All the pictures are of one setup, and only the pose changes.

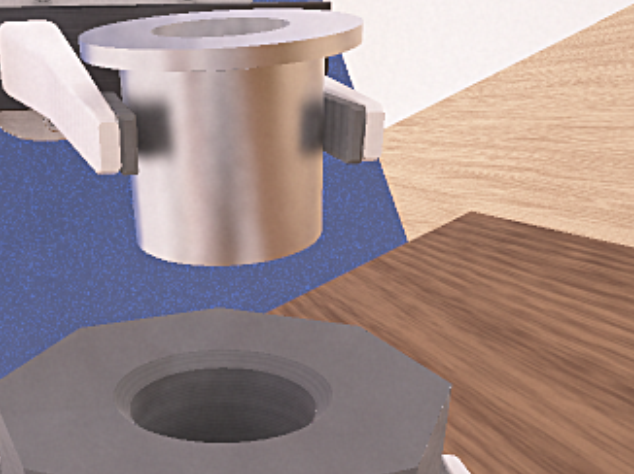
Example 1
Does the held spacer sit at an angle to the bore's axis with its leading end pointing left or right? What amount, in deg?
Right, 2°

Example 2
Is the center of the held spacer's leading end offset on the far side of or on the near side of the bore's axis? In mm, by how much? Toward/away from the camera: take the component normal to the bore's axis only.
Far side, 7.7 mm

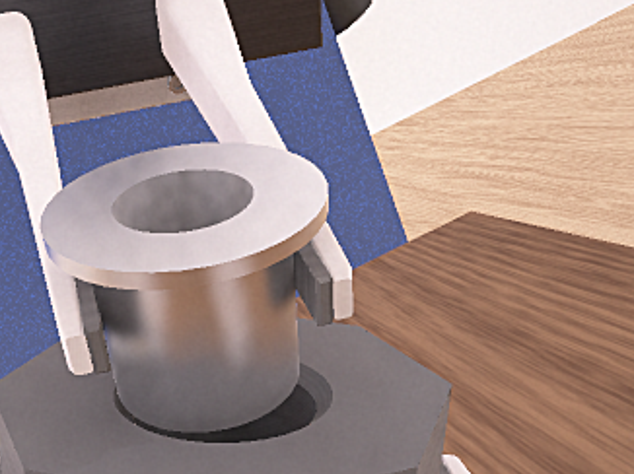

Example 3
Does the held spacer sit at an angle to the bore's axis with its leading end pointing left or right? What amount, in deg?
Right, 6°

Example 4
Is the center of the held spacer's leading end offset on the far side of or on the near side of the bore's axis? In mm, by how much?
Near side, 0.8 mm

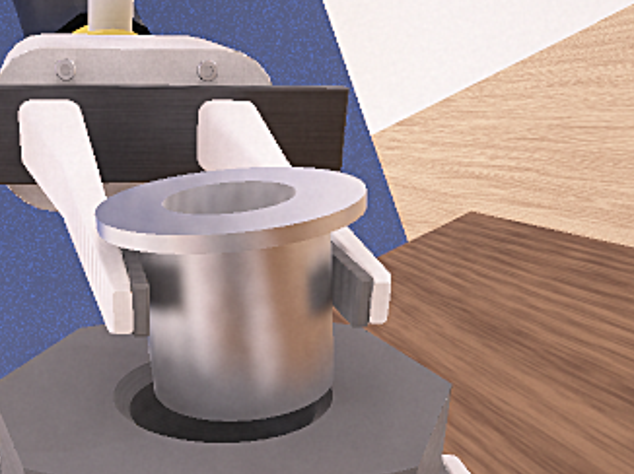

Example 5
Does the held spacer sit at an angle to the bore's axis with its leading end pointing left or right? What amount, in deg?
Right, 5°

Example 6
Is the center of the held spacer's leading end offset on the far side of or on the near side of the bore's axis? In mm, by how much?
Far side, 1.4 mm

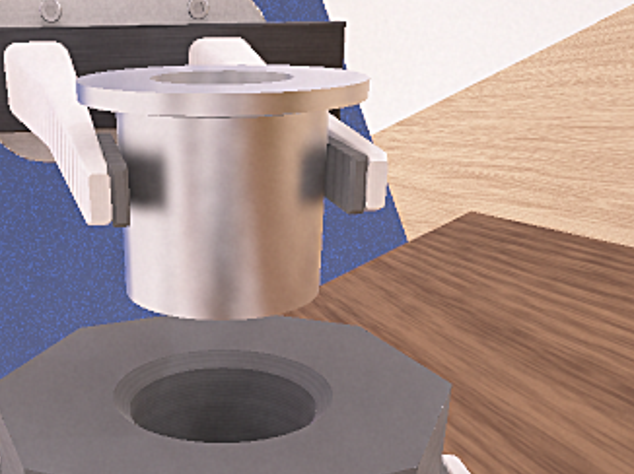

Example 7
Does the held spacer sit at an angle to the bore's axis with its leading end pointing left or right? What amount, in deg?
0°

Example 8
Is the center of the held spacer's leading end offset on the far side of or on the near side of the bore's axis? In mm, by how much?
0.0 mm

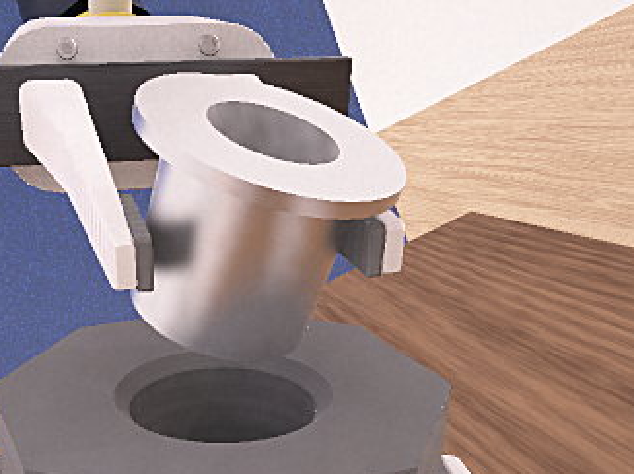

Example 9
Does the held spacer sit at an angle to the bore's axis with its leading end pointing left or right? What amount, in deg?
Left, 15°

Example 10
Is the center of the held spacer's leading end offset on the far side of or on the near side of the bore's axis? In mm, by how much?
Far side, 5.4 mm

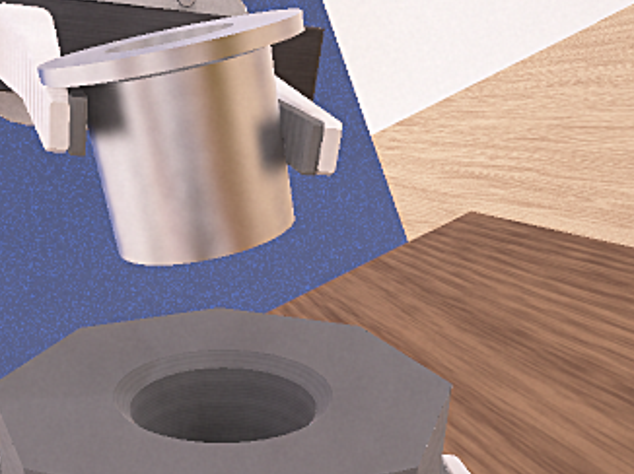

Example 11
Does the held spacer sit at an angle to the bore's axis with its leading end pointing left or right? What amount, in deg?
Right, 10°

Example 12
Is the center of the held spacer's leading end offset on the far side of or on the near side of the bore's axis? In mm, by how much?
Far side, 11.3 mm

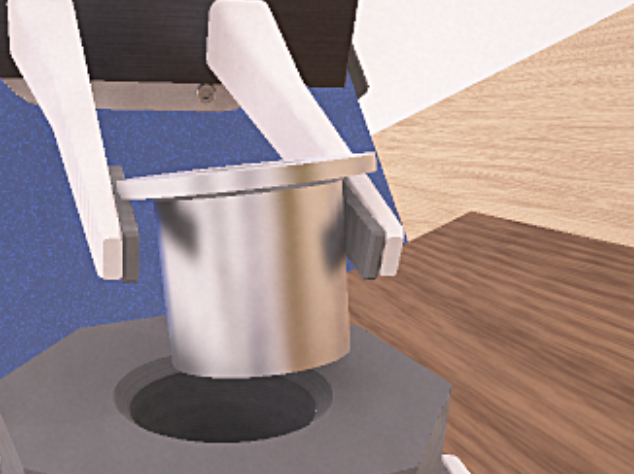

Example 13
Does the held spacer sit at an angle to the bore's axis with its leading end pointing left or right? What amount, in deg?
Right, 6°

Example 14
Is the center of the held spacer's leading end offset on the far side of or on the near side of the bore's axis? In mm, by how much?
Far side, 4.2 mm

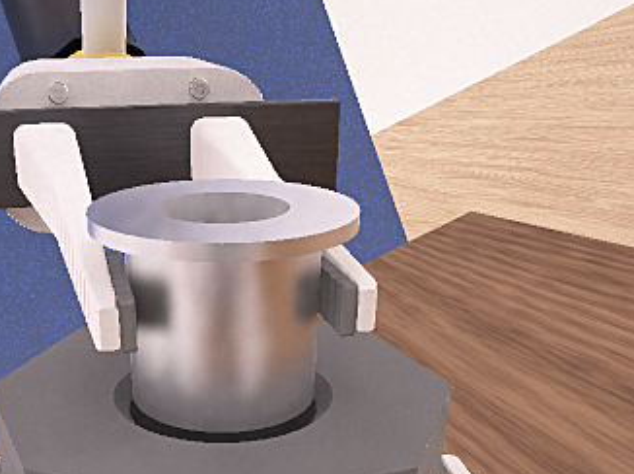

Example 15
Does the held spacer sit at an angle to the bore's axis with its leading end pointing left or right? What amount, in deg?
0°

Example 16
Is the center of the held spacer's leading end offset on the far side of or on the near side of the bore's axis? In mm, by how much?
Near side, 0.1 mm
